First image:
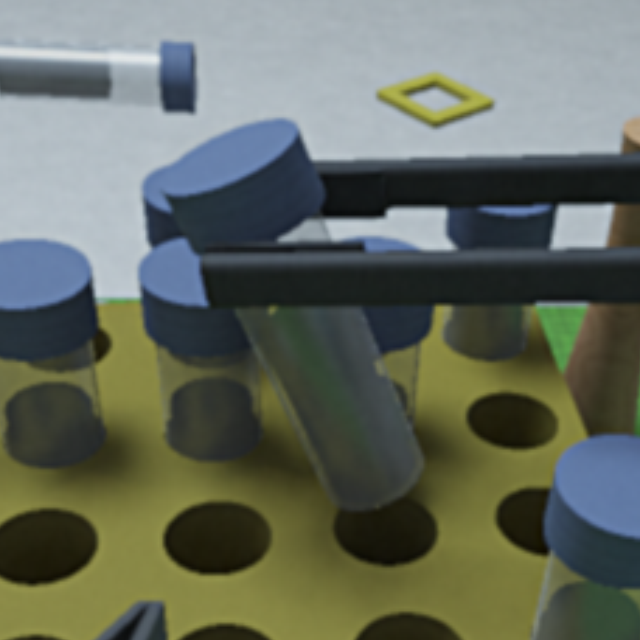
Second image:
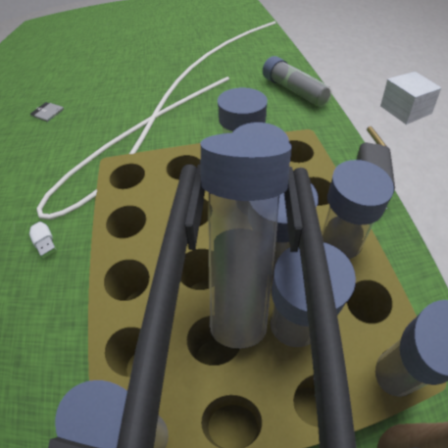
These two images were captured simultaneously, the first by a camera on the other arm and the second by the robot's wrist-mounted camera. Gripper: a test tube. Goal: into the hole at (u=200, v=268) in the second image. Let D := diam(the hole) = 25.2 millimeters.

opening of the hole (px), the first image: (217, 537)
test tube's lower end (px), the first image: (376, 479)
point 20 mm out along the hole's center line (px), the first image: (213, 471)
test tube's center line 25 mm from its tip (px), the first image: (338, 396)
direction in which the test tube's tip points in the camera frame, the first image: [0.32, 0.71, 0.62]
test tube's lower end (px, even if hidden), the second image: (238, 329)
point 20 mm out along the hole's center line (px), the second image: (196, 247)
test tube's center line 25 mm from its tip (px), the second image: (240, 286)
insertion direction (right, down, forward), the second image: [0.00, 0.72, 0.70]
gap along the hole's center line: 6 mm
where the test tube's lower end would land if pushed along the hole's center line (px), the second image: (238, 333)
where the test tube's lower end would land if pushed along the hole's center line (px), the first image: (375, 496)
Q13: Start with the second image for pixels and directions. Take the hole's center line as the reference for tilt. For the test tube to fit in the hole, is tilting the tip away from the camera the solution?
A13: Yes
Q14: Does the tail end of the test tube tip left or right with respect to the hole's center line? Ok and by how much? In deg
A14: 4.9° right
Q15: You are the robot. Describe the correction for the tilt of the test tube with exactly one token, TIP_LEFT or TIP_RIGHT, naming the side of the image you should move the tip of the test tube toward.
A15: TIP_RIGHT
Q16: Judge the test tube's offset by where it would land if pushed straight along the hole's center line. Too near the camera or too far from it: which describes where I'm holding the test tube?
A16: Too near the camera.
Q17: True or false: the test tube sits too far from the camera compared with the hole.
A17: False
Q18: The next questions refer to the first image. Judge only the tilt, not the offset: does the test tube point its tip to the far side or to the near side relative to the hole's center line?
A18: near side
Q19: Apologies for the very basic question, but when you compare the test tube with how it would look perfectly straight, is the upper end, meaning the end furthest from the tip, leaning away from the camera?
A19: Yes
